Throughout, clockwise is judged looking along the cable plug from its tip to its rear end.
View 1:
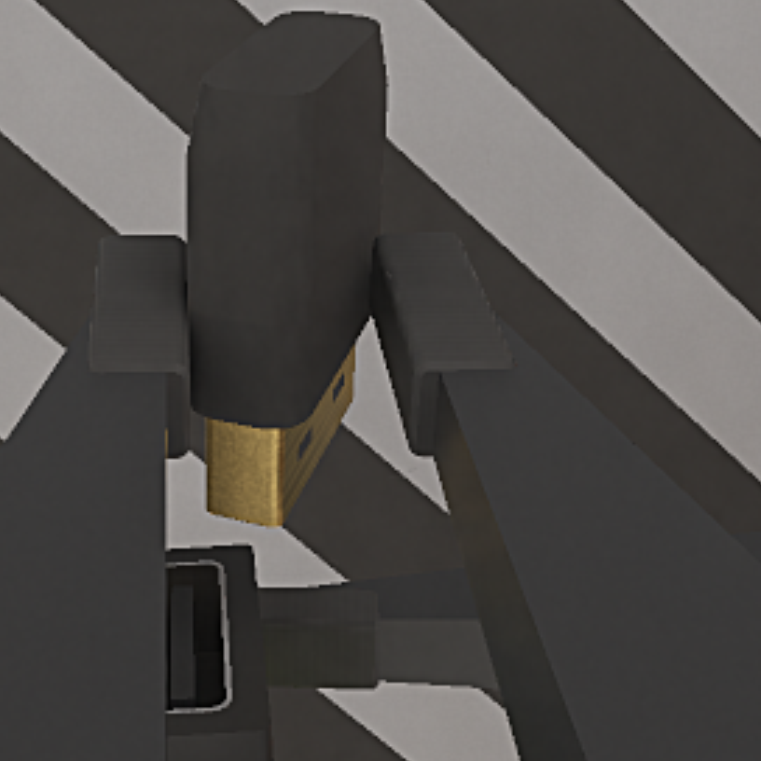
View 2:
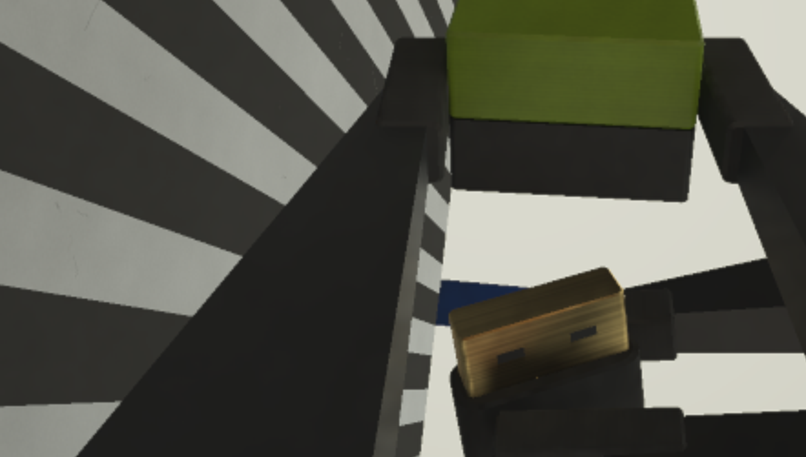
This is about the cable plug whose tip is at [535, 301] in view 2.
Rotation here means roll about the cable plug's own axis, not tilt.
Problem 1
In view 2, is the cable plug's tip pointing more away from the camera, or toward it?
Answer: toward
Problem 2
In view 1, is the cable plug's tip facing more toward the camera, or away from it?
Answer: away
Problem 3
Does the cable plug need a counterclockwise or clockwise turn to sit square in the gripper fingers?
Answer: clockwise
